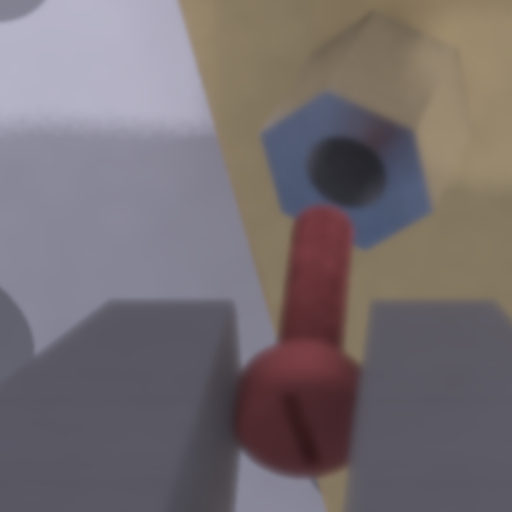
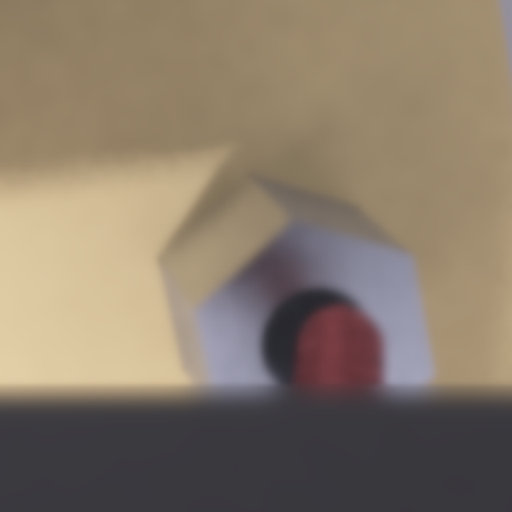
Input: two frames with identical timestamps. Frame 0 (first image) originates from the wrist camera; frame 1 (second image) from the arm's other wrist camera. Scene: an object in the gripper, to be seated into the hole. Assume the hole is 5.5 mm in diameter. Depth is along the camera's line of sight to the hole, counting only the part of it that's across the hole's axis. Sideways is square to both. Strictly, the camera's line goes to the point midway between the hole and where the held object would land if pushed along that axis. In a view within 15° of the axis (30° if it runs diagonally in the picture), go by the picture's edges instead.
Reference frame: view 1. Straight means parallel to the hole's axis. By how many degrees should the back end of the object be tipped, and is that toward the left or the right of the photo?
12°, toward the left.

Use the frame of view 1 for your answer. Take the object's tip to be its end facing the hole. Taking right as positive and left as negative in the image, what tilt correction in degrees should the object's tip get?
12°

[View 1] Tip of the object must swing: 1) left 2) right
2

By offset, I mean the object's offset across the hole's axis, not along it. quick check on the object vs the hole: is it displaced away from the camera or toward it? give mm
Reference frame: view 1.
away from the camera, 1.1 mm

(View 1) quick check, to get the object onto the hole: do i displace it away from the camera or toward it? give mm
toward the camera, 1.1 mm

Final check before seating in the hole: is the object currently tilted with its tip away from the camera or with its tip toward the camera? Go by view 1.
It is tilted with its tip 9° away from the camera.
